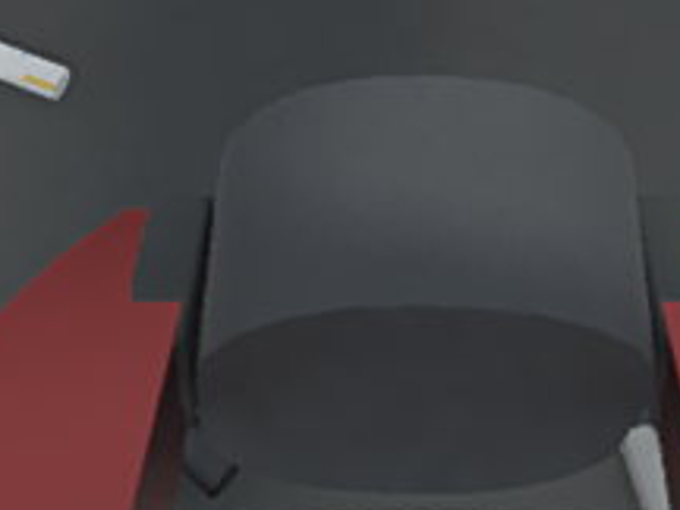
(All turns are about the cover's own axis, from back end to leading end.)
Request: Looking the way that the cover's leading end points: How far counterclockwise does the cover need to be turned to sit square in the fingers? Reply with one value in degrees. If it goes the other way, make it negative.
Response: 5

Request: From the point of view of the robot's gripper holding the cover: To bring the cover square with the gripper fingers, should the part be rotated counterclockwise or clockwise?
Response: counterclockwise

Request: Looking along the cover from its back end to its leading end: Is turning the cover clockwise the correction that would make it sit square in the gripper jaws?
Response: no

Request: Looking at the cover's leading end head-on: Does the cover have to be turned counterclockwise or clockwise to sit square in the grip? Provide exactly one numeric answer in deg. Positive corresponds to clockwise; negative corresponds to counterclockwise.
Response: 5
